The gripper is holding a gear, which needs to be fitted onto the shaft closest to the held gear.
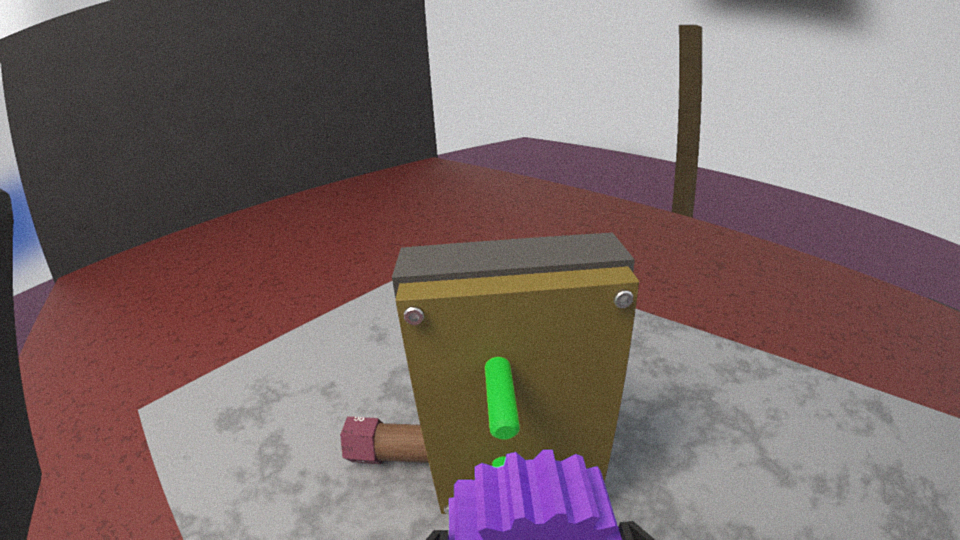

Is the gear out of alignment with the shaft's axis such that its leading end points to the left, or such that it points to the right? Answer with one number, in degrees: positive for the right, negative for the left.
0
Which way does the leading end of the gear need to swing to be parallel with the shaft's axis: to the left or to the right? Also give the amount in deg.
0°
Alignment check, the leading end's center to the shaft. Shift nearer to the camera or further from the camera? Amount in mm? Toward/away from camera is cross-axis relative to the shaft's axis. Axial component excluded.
further, 0.4 mm
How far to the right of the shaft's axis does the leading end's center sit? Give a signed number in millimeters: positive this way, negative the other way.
3.7
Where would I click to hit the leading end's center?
[527, 500]
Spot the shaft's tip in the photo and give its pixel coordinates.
[505, 432]
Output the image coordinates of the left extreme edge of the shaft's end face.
[495, 434]
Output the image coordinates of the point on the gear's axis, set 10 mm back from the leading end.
[532, 532]
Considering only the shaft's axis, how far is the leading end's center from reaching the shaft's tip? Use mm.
24.8 mm
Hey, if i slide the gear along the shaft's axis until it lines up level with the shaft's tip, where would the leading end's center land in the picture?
[517, 430]
